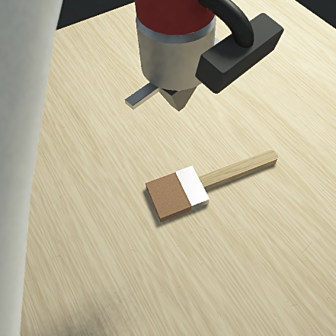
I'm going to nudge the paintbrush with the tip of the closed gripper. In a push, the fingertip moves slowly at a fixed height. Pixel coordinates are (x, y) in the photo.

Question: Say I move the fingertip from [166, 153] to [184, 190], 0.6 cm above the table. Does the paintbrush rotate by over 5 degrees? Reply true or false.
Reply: true
